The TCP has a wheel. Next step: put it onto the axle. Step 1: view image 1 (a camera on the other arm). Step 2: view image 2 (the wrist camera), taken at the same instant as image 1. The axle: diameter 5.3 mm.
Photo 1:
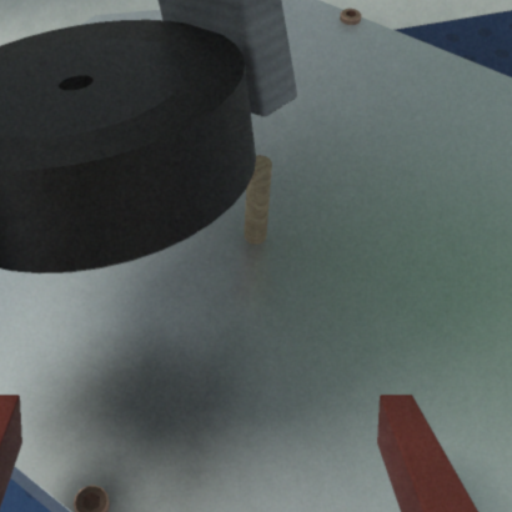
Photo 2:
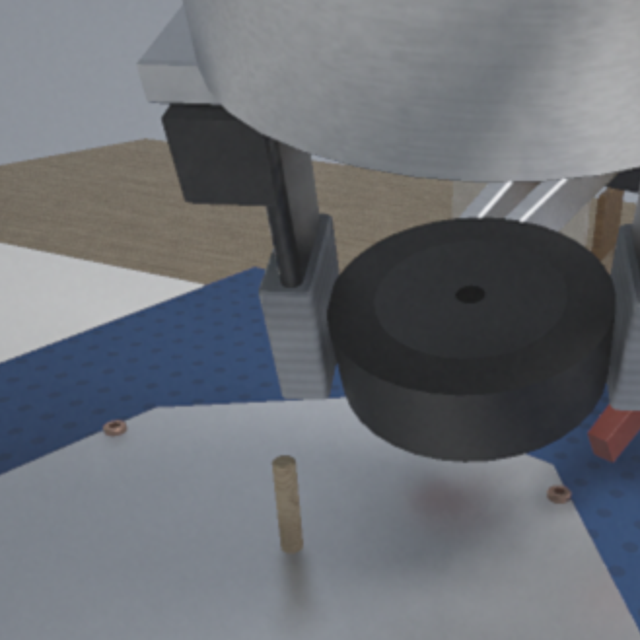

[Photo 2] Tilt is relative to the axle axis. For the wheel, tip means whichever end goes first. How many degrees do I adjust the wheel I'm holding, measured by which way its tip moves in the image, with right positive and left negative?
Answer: -6.9°
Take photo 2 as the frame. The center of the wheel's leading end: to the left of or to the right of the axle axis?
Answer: right
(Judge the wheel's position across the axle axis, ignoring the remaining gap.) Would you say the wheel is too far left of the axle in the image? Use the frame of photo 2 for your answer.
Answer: No
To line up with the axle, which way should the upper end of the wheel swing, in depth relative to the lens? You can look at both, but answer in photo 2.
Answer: Away from the lens
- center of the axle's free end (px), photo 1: [260, 162]
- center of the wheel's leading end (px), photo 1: [96, 177]
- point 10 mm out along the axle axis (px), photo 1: [262, 128]
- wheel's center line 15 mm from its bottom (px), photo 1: [79, 98]
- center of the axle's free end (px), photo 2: [283, 460]
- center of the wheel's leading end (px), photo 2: [474, 364]
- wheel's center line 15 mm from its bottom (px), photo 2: [471, 306]
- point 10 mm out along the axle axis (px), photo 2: [279, 420]
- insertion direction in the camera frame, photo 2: [-0.04, 0.87, 0.49]
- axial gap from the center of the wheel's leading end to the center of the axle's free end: 25.0 mm
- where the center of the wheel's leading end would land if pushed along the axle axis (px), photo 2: [469, 465]
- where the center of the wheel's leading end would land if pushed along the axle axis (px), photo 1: [107, 268]
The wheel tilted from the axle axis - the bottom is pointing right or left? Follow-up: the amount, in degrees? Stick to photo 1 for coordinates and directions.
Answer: right, 7.3°
